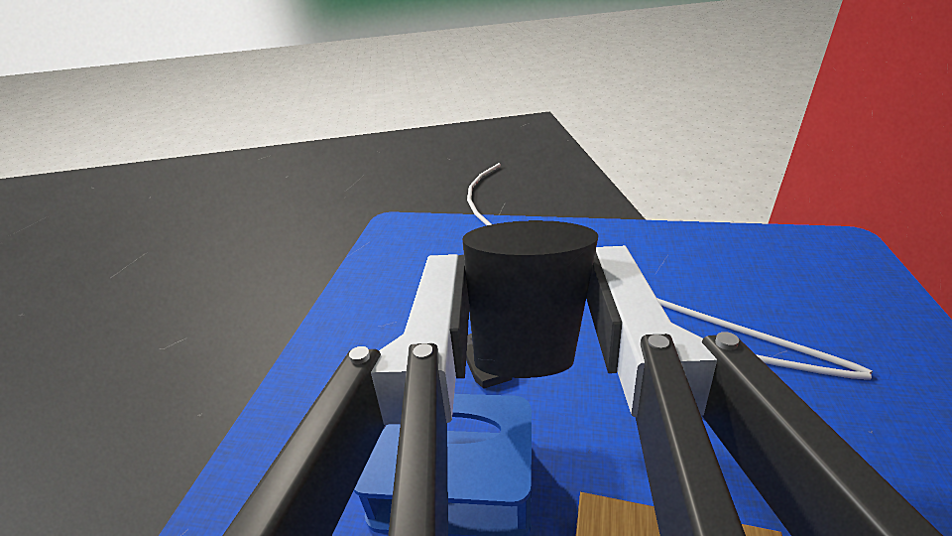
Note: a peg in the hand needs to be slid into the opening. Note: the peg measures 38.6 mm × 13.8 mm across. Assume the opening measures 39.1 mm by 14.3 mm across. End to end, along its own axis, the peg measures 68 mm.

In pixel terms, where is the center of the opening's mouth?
(451,427)
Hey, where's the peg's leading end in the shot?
(523,362)
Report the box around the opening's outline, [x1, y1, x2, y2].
[403, 412, 499, 443]
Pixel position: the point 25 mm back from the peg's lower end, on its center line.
(525,325)
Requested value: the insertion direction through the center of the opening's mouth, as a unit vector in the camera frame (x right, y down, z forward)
[0.07, 0.80, 0.59]
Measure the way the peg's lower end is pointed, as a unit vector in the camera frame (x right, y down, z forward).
[0.05, 0.66, 0.75]
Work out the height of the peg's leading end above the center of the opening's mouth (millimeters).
20.0
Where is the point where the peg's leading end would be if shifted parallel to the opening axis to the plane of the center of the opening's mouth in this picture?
(524,395)
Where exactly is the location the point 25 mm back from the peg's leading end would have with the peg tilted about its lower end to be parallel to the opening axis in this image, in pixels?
(523,314)
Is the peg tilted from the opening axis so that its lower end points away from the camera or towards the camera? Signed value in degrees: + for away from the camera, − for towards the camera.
12
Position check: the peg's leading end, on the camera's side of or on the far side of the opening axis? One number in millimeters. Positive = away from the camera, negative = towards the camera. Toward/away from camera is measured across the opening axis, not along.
12.6
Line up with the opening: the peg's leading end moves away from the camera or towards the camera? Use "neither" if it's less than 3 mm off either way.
Towards
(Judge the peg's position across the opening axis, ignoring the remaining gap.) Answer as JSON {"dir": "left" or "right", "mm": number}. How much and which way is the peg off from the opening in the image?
{"dir": "right", "mm": 30.3}
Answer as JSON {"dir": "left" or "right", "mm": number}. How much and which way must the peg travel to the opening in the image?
{"dir": "left", "mm": 30.3}
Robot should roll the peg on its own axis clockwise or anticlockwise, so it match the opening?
clockwise
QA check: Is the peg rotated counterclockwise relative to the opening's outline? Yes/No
Yes
